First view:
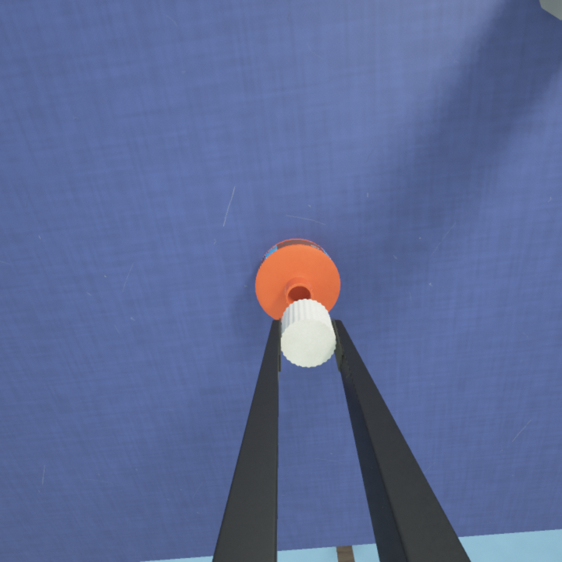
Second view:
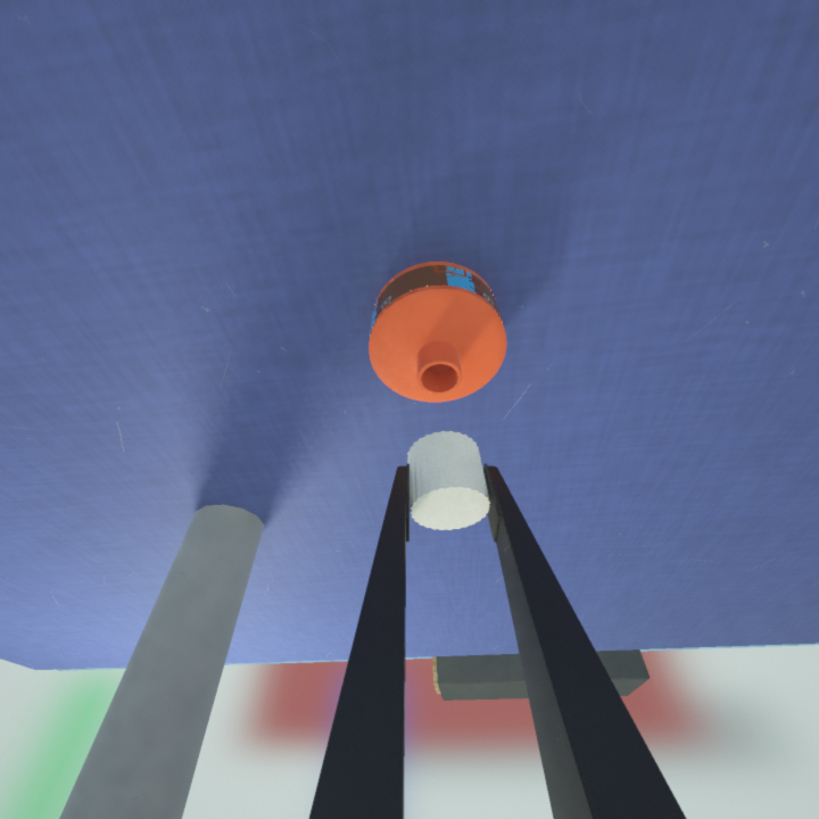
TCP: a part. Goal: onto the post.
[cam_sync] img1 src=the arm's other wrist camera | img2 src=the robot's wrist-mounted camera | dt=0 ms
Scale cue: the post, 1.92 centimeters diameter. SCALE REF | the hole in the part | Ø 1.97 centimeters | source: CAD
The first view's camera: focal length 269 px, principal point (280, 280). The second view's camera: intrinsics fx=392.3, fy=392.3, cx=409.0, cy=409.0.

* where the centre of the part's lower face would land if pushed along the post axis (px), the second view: (437, 383)
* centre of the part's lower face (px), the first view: (305, 320)
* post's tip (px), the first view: (299, 296)
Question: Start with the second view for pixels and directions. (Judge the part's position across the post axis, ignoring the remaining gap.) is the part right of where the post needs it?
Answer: no
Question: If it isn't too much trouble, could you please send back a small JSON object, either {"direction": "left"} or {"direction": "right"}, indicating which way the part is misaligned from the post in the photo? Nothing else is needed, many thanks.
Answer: {"direction": "left"}
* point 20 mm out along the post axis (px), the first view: (301, 309)
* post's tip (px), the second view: (439, 378)
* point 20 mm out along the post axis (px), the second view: (442, 411)
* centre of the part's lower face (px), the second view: (443, 455)
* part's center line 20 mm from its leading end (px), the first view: (307, 341)
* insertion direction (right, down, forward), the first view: [0.00, -0.33, 0.95]
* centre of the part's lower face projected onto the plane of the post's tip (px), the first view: (300, 293)
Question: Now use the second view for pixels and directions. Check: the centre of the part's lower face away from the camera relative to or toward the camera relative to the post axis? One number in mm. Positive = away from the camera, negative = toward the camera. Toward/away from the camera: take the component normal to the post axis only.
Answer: 2.4
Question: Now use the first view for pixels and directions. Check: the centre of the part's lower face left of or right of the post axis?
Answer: right
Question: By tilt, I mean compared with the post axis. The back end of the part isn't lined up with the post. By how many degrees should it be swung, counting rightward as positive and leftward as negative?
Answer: +2°
